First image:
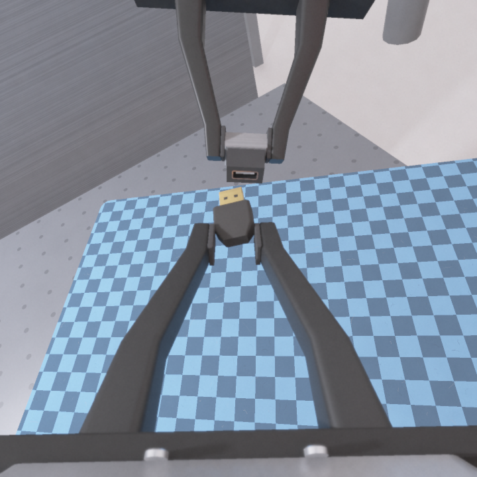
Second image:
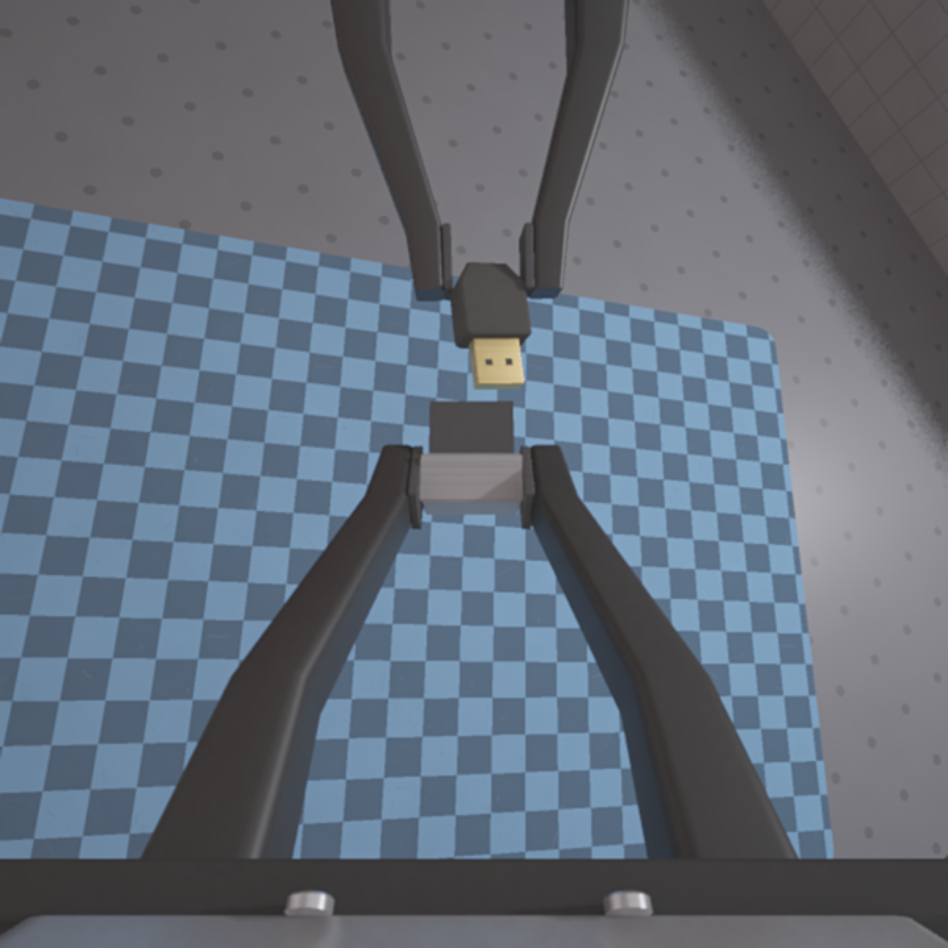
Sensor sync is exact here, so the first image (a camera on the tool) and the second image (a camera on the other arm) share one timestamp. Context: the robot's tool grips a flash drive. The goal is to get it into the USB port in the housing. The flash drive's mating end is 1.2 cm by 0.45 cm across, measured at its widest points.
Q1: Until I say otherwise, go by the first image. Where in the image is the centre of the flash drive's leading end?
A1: [231, 192]
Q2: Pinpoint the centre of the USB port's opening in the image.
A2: [244, 175]
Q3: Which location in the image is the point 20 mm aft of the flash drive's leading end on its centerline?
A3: [234, 221]
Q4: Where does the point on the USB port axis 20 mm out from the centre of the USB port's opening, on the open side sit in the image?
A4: [244, 206]
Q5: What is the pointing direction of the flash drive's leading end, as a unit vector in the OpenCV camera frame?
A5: [-0.09, -0.80, 0.60]
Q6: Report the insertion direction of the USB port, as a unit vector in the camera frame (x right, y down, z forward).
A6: [0.03, -0.86, 0.51]
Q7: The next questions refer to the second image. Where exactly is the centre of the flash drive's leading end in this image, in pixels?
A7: [499, 386]
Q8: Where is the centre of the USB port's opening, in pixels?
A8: [471, 410]
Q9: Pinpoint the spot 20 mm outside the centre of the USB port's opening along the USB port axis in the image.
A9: [471, 335]
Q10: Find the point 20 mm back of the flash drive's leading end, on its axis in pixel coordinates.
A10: [489, 311]
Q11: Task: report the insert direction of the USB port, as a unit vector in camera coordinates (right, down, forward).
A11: [0.00, 0.96, -0.27]
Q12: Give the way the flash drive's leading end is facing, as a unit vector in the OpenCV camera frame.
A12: [0.11, 0.98, -0.16]
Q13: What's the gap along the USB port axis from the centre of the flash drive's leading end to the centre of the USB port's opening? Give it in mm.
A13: 8.1 mm
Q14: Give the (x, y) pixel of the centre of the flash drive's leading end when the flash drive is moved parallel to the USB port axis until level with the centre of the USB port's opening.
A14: [499, 417]
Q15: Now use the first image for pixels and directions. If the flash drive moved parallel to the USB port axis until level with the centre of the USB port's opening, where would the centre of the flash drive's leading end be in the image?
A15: [231, 180]
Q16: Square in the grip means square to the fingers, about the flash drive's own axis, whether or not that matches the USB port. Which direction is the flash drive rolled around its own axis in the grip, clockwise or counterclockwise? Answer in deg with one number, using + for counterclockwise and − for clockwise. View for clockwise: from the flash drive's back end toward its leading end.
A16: +14
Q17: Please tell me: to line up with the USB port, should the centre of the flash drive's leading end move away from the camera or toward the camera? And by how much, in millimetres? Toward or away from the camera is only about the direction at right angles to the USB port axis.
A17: Toward, 4.2 mm
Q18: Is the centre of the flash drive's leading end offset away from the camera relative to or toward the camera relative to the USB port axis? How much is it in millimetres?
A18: Away, 4.2 mm
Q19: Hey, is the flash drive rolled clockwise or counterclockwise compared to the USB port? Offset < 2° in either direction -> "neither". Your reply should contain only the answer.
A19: Counterclockwise
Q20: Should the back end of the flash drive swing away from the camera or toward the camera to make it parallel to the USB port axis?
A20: Away
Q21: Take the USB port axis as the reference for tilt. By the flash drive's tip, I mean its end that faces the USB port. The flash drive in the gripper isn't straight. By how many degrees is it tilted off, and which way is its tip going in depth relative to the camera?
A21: 7°, tip away from the camera
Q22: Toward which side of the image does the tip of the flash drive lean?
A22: Left
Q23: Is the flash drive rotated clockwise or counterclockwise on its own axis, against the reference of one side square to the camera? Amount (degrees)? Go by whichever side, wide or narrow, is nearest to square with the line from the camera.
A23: Counterclockwise, 10°
